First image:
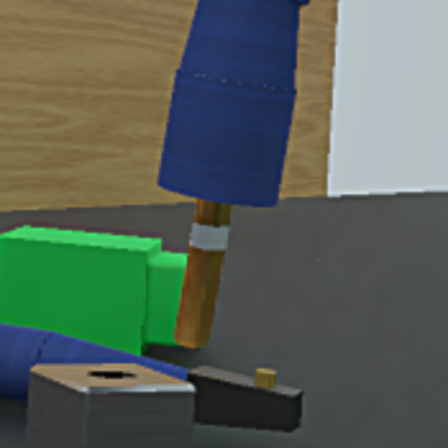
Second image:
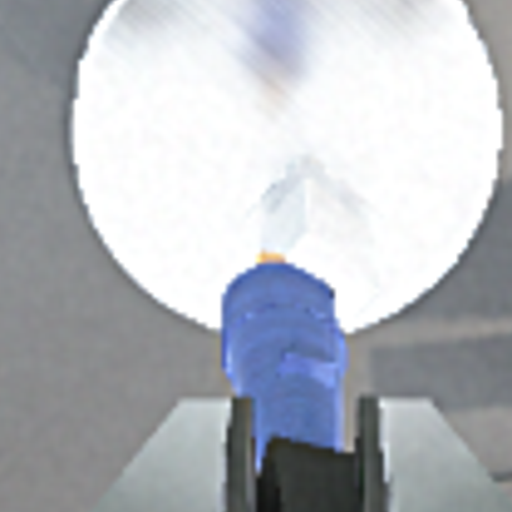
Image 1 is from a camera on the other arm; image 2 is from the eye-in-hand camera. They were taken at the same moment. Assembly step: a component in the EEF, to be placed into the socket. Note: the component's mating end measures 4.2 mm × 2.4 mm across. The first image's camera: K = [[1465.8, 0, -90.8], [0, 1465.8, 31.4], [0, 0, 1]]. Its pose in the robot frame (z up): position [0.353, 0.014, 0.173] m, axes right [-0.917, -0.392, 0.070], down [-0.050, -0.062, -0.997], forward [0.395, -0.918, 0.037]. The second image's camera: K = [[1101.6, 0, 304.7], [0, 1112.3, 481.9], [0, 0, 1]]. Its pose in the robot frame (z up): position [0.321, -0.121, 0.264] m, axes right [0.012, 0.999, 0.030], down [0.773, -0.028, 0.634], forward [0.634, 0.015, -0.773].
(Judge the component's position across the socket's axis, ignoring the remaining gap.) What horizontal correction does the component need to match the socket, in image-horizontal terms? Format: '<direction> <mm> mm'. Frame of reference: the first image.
left 6.9 mm
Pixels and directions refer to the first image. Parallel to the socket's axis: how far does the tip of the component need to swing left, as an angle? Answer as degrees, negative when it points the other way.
-6
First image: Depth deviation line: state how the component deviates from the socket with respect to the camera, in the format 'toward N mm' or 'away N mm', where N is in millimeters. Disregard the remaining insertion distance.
away 4.1 mm
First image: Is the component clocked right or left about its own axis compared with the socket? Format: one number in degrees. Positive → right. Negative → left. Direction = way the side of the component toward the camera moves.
24
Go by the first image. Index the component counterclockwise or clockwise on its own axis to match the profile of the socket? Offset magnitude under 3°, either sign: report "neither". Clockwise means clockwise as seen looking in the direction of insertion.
clockwise
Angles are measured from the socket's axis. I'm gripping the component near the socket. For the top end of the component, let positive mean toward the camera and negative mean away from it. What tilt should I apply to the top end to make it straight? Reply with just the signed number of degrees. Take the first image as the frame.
-4
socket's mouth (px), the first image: (111, 374)
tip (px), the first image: (191, 343)
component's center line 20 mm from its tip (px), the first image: (227, 131)
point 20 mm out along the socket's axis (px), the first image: (126, 153)
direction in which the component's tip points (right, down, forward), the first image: [-0.16, 0.99, 0.05]
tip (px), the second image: (271, 259)
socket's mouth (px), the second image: (319, 291)
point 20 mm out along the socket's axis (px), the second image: (327, 387)
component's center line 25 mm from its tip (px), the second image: (284, 358)
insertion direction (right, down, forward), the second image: [-0.03, -0.63, 0.77]
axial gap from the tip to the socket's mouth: 0.28 cm
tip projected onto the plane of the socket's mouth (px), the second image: (271, 247)
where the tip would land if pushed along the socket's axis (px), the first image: (189, 374)
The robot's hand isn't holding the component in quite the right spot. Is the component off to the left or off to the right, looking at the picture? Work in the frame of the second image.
It's off to the left.
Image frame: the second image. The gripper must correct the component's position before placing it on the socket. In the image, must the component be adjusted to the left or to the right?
To the right
